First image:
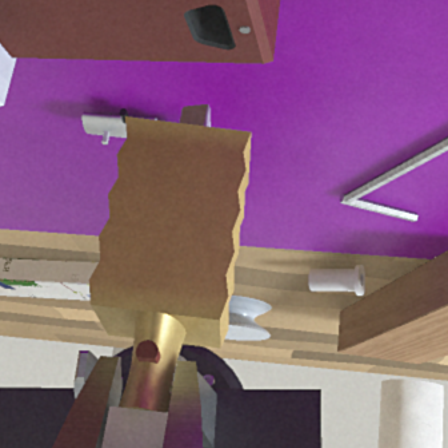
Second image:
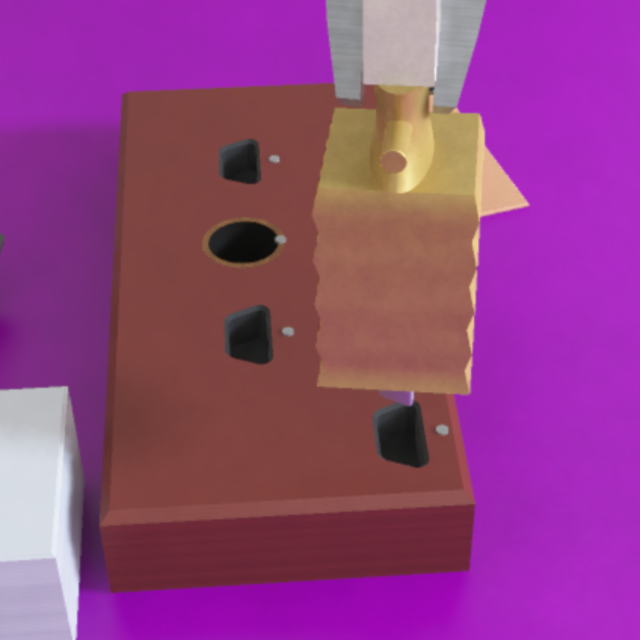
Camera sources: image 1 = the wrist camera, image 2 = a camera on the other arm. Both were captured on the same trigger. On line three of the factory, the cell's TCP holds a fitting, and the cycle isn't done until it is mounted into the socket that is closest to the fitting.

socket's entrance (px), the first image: (209, 28)
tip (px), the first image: (196, 118)
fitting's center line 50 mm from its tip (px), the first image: (148, 395)
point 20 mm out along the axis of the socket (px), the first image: (194, 123)
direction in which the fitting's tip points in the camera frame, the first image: [0.10, -0.88, 0.46]
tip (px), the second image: (397, 378)
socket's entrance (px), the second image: (399, 433)
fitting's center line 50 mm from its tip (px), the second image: (403, 75)
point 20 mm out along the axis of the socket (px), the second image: (402, 338)
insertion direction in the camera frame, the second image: [0.00, 0.72, 0.70]
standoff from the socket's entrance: 16.6 mm
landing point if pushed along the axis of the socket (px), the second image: (395, 456)
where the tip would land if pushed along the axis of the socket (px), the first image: (208, 42)
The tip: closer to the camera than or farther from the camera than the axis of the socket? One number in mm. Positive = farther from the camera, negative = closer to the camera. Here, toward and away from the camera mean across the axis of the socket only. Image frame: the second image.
-5.3
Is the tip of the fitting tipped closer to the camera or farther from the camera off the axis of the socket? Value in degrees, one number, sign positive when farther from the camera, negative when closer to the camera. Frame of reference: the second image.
-3
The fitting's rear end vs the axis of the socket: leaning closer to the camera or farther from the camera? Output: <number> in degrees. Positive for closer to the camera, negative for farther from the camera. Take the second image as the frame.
-3
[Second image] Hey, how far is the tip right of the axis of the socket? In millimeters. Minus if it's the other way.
-0.6
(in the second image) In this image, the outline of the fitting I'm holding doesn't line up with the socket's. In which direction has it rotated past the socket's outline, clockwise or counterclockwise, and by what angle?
Clockwise, 10°.
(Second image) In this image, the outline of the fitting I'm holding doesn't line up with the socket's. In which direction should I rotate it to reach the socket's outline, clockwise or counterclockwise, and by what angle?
Counterclockwise, 10°.
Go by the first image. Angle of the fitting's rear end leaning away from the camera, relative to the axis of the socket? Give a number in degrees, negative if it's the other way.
-3
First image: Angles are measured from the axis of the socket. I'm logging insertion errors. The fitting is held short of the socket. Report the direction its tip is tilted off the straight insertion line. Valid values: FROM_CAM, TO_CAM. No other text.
FROM_CAM
